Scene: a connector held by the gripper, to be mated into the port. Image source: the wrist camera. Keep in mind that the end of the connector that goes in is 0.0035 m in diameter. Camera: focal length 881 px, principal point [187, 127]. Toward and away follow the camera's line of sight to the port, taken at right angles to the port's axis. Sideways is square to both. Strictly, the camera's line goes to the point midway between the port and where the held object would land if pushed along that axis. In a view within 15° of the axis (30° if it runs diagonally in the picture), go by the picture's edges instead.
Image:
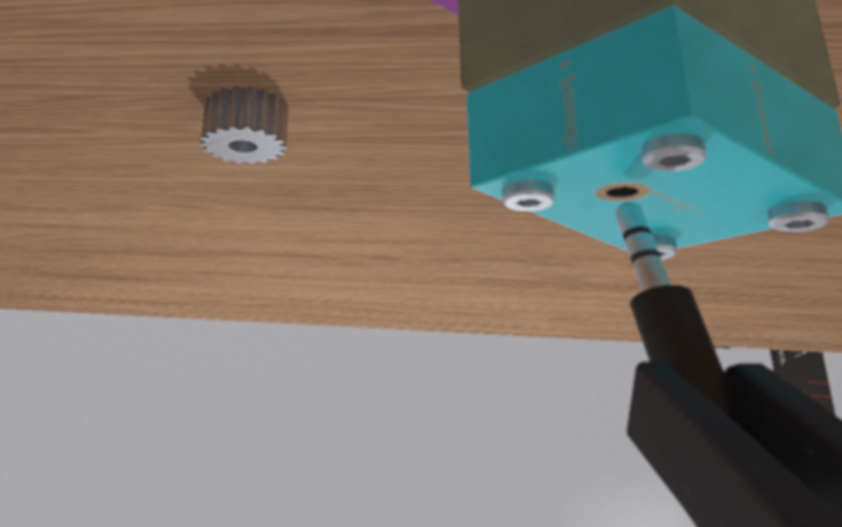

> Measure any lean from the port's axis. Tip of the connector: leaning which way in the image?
Left
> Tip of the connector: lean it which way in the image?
Right
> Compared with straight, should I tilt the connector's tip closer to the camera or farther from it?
Closer to the camera.
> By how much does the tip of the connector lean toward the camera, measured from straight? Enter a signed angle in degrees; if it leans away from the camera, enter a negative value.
-11°
